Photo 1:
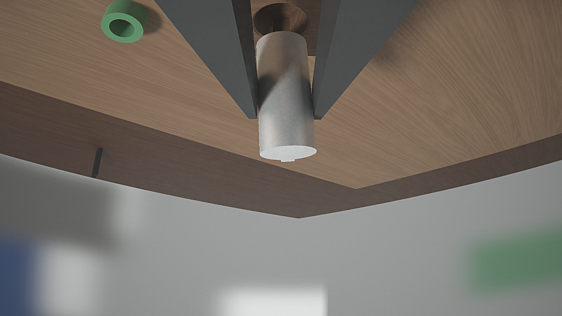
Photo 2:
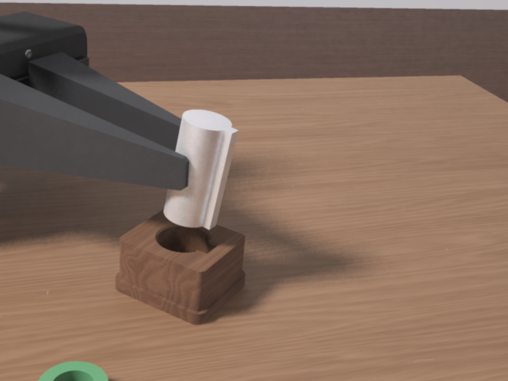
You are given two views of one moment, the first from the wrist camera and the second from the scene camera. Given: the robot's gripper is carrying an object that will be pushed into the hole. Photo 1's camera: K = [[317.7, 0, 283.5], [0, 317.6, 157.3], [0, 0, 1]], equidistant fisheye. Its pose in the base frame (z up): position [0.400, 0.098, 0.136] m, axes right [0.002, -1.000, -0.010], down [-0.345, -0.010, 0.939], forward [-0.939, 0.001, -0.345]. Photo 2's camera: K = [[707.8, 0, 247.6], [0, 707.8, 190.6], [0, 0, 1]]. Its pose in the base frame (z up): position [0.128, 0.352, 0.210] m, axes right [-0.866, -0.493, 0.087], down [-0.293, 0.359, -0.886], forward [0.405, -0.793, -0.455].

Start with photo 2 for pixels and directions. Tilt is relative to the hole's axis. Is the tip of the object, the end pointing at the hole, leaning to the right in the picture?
No

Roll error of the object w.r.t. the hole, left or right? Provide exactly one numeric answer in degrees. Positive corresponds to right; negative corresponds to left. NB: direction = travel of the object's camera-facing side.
0
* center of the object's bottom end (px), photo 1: [281, 45]
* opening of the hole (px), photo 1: [281, 24]
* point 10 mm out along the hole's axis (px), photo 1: [280, 39]
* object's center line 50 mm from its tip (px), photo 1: [288, 152]
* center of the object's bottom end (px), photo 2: [186, 214]
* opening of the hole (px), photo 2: [183, 237]
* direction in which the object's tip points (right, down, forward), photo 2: [-0.22, 0.87, 0.45]
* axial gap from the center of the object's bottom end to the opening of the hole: 12.9 mm
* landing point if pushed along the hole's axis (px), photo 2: [185, 237]
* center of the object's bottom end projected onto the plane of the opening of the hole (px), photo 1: [281, 25]
